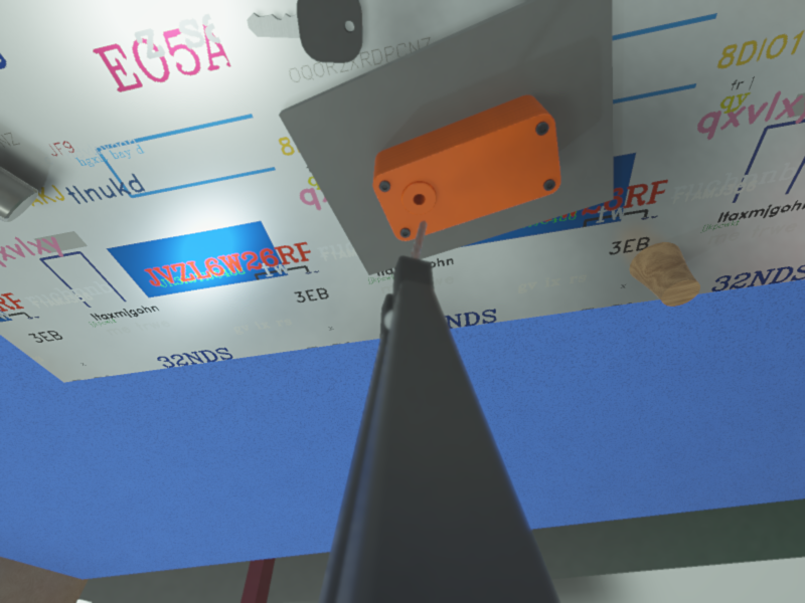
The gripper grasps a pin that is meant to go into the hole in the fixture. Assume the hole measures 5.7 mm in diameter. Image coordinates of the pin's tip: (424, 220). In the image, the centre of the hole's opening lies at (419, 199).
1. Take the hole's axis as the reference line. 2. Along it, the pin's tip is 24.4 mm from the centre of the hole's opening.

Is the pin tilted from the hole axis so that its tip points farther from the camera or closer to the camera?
farther
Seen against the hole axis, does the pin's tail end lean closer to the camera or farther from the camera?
closer
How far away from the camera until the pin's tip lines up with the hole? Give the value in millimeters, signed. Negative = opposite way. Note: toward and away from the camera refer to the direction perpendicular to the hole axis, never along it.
3.3
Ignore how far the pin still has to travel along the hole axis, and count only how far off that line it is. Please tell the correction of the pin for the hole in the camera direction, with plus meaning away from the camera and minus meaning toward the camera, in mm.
+3.3 mm
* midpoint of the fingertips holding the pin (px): (405, 287)
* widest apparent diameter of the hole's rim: 13 px
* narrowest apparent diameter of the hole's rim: 11 px
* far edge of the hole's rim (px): (419, 205)
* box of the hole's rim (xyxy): [412, 193, 425, 205]
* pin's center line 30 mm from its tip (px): (416, 252)
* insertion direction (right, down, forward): [-0.02, -0.68, 0.74]
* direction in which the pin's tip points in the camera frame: [0.14, -0.53, 0.84]
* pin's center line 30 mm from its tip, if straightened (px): (429, 265)
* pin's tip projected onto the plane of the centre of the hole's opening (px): (421, 192)
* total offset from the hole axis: 3.6 mm
